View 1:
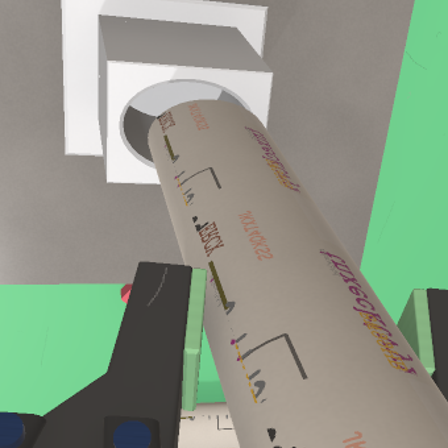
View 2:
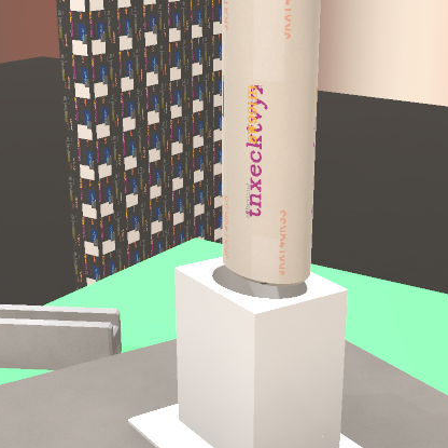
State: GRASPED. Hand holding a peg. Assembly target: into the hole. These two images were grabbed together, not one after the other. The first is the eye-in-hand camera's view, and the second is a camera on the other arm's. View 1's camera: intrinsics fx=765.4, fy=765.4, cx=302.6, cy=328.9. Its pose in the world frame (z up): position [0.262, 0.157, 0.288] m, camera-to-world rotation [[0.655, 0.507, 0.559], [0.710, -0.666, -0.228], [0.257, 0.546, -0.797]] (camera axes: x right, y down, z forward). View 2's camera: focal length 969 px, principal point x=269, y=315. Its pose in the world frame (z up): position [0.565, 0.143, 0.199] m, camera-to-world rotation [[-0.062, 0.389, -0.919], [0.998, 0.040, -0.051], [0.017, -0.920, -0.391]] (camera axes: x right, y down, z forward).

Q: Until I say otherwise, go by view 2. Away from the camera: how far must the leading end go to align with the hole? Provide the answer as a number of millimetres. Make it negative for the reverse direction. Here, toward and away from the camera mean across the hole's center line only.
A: 3.7
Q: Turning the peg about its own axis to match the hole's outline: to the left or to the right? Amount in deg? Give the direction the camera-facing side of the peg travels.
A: 0°
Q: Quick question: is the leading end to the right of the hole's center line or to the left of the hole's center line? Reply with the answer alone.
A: right
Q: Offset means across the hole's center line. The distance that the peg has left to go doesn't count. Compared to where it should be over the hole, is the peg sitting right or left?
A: right
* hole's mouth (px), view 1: x=189, y=128
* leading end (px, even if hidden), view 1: x=207, y=138
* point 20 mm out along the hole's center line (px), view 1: x=201, y=159
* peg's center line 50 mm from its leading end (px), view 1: x=253, y=232
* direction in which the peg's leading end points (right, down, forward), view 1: [-0.27, -0.55, 0.79]
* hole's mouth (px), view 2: x=259, y=277
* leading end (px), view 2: x=265, y=269
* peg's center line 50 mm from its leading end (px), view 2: x=268, y=75
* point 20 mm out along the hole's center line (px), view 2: x=260, y=204
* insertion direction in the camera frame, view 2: [-0.02, 0.92, 0.39]
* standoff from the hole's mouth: 3.7 mm
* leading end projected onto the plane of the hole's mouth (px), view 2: x=265, y=282
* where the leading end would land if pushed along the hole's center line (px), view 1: x=205, y=132
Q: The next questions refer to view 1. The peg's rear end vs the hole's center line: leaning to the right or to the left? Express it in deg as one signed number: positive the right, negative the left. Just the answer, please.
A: 0
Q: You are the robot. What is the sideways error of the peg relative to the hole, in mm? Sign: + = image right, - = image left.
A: +3.2 mm
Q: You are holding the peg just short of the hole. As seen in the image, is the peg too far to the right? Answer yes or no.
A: Yes
